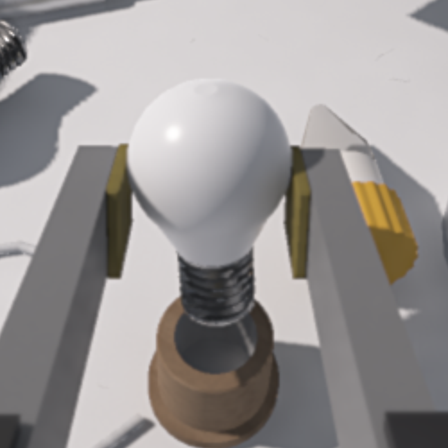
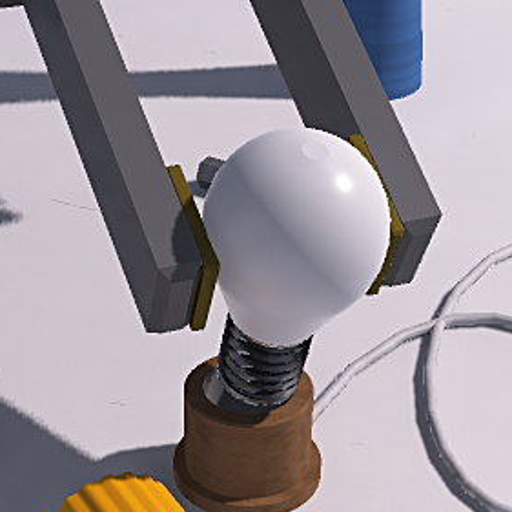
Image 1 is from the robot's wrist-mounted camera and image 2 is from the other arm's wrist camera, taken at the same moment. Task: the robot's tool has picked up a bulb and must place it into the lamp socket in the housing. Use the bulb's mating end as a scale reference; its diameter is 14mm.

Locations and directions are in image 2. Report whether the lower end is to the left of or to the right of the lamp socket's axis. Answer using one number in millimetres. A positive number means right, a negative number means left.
1.3

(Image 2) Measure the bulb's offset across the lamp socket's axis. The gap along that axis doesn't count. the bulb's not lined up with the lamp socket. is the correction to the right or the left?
to the left

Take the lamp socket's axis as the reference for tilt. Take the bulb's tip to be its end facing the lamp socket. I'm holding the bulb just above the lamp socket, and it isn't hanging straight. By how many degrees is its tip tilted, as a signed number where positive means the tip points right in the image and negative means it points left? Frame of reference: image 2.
-9°

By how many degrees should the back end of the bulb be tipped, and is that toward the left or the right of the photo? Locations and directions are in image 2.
9°, toward the left.

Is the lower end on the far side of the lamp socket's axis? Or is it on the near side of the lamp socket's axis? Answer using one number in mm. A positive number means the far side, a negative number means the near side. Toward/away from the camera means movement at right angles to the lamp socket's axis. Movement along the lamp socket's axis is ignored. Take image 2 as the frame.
-4.0

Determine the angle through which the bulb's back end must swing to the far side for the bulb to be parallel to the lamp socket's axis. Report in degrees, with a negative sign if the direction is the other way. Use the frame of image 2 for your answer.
12
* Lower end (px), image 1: (218, 299)
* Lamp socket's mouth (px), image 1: (215, 334)
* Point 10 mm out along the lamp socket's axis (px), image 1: (216, 304)
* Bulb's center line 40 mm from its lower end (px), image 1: (207, 111)
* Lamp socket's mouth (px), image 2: (249, 386)
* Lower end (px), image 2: (257, 375)
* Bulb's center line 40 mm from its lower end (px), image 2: (309, 175)
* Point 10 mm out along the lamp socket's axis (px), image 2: (250, 334)
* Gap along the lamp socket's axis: 4.9 mm
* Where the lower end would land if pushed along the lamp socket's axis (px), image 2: (256, 400)
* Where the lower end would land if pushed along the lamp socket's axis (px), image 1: (217, 314)
